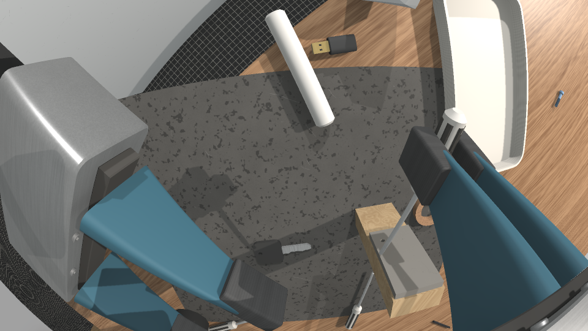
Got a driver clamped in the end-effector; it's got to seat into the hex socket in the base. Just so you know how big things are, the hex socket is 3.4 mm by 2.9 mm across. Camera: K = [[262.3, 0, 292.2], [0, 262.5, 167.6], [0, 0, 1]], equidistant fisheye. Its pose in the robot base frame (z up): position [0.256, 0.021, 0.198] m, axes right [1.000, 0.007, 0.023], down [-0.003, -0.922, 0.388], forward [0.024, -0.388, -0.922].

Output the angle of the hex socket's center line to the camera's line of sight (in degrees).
50°
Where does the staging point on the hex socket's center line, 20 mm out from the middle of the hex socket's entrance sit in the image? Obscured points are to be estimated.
[383, 218]
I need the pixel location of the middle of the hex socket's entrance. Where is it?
[382, 240]
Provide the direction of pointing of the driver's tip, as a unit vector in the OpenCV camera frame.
[-0.08, 0.74, 0.67]
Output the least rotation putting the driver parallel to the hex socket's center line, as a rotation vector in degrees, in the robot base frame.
[-19, -3, 12]
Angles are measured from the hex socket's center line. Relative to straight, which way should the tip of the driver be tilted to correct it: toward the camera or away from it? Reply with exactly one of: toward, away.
toward
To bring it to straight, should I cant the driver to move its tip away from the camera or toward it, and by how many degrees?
Tip toward the camera, 15°
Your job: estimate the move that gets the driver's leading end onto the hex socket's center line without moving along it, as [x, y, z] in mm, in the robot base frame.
[6.4, 1.0, -16.3]
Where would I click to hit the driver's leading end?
[380, 253]
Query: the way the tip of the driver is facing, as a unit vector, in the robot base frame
[-0.06, -0.94, -0.33]
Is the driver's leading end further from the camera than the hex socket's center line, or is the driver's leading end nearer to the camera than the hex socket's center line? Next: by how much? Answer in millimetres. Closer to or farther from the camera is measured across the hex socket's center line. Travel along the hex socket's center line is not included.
nearer, 17.5 mm
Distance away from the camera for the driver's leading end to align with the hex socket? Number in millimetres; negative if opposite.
17.5
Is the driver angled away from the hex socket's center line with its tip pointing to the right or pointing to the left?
left
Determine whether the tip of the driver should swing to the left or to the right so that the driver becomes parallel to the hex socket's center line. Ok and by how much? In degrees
right, 18°
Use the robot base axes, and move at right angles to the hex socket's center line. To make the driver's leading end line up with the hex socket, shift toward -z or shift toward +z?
-z
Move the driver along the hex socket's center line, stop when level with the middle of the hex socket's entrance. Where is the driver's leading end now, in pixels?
[380, 256]
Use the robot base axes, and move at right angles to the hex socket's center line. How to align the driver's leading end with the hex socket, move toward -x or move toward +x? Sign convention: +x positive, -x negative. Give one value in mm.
6.4
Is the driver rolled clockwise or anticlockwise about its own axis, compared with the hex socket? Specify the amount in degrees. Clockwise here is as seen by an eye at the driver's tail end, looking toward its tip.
Can't tell exactly from this view: somewhere between 46° clockwise and 43° anticlockwise. I'd look again from closer, or from another side.
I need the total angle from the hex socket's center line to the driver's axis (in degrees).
23°
